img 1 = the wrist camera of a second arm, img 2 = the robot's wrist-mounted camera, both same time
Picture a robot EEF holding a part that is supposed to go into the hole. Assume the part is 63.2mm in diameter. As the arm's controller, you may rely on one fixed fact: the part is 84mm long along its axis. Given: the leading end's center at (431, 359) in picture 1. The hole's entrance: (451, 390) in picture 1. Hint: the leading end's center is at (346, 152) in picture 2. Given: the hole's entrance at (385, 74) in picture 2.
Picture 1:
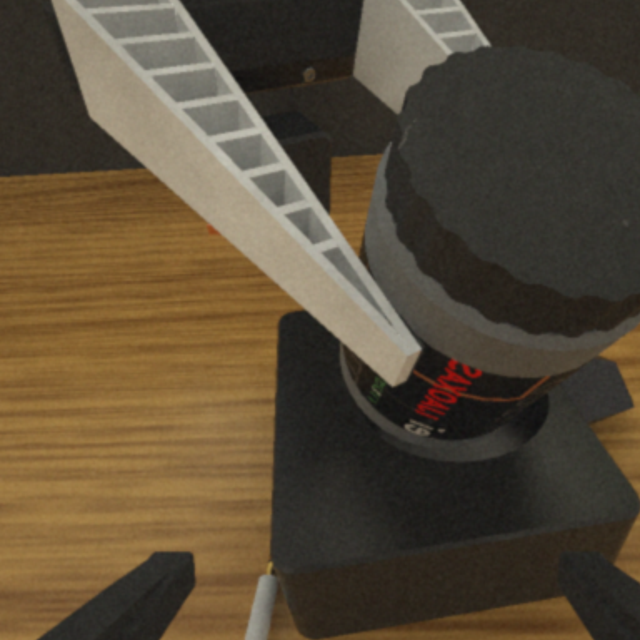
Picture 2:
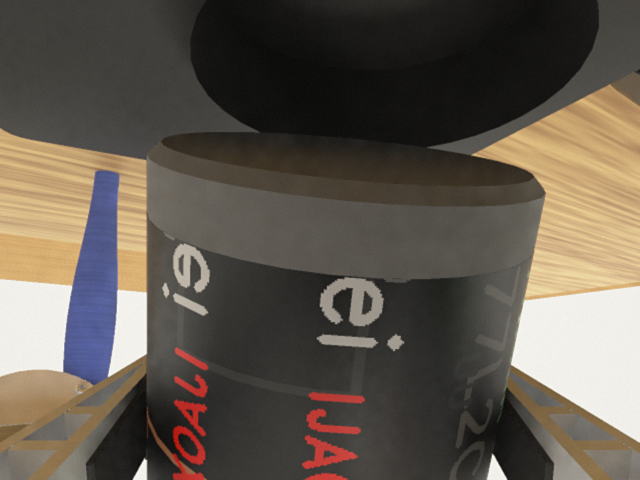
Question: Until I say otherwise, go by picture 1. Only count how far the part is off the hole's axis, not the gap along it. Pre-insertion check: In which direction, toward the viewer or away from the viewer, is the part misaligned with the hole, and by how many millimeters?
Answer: Toward the viewer, 3 mm

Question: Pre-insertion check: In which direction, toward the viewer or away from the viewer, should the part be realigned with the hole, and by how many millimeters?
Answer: Away from the viewer, 3 mm

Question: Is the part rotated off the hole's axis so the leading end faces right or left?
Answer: left

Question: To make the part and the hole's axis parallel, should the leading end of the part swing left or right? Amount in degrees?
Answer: right, 16 deg

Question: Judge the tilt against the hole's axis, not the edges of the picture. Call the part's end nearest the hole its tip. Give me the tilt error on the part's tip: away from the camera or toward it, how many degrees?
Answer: Away from the camera, 26°

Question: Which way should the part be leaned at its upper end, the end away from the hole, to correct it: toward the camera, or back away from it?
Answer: Back away from it
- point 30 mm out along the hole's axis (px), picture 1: (455, 319)
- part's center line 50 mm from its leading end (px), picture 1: (488, 270)
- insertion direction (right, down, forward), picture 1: [0.06, 0.77, 0.63]
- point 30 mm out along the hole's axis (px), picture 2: (391, 236)
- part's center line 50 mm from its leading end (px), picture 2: (319, 413)
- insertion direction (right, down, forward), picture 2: [0.00, -0.97, 0.25]
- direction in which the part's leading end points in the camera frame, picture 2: [0.09, -0.96, -0.27]
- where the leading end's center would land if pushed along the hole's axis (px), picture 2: (344, 66)
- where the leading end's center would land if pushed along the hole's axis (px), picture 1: (431, 395)

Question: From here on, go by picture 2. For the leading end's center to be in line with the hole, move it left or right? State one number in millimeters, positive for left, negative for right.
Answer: -7

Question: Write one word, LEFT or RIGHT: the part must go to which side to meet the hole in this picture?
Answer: RIGHT
